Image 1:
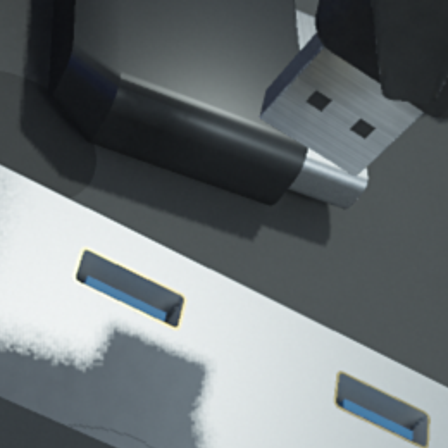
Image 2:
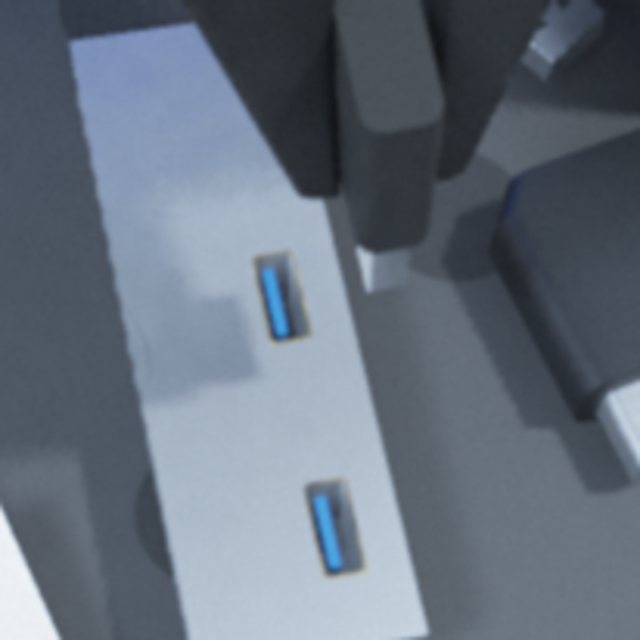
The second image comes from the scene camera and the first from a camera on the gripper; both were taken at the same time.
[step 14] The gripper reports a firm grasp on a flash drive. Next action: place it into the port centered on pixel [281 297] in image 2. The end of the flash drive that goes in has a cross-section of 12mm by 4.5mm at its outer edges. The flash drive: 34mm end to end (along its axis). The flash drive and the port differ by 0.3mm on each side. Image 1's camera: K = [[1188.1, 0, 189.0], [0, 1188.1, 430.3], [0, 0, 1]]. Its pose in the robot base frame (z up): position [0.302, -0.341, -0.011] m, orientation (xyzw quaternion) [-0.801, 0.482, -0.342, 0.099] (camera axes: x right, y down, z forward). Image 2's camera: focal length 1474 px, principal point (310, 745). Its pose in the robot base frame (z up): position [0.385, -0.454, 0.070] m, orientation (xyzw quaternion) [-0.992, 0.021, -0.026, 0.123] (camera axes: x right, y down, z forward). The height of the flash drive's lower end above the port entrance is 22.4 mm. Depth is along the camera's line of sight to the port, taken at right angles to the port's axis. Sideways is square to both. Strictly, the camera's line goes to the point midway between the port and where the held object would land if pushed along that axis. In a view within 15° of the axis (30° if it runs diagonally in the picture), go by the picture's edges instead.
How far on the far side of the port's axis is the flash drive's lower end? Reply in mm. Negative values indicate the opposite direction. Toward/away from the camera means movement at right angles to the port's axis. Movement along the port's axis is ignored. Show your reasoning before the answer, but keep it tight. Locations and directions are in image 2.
Image 2: tip at (375, 242), port at (281, 297)
Image 1: tip at (310, 134), port at (130, 288)
Let g be the gap along the axis, d the offset away from image 2's camera, and s the offset to the right in image 2
s ≈ 10.8 mm
In image 2 it looks 6.7 mm out along the axis: 0.52 g + 0.85 d - 0.04 s = 6.7
In image 1 it looks 23.3 mm out along the axis: 0.71 g + 0.03 d + 0.7 s = 23.3
Solving: g = 22.4 mm, d = -5.3 mm
Answer: -5.3
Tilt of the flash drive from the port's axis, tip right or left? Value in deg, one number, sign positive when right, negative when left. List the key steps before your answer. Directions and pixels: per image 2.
Tip at (375, 242)
30 mm back along its center line: (386, 82)
If it were straight, that would be at (403, 61)
The difference has a component of 15.0 px left
At about 10.45 px/mm, that's 15.0 / 10.45 = 1.4 mm
Its top leans asin(1.4 / 30) = 3° that way, so its tip points right
Answer: 3
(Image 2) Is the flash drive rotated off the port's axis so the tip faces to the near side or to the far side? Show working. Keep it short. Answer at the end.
If it were straight, the flash drive would be seen about 33° from end-on
It's seen about 29° from end-on
Its top leans 33 - 29 = 4° to the near side, so its tip points to the far side
Answer: Far side
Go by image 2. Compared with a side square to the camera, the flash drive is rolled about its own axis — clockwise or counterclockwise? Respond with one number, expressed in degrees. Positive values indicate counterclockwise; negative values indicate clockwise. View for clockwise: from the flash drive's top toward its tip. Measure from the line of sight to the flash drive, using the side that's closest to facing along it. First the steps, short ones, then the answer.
Across its tip, its midline runs from (356, 245) to (394, 238)
Square to the camera, that would run from (356, 240) to (395, 243)
So it's rolled about 16° counterclockwise
Answer: 16
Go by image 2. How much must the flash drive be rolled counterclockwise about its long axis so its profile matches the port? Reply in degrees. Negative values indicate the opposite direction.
0
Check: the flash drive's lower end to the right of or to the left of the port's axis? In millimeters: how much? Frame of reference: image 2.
10.8 mm right
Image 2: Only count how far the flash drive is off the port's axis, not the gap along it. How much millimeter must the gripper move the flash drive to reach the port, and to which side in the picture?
10.8 mm to the left
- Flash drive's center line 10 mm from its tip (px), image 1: (370, 71)
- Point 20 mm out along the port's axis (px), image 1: (217, 169)
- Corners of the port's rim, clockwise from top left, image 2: (253, 258), (291, 251), (310, 336), (272, 342)
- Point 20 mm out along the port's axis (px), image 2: (286, 205)
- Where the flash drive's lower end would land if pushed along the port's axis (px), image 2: (360, 340)
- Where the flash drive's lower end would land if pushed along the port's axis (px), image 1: (207, 265)
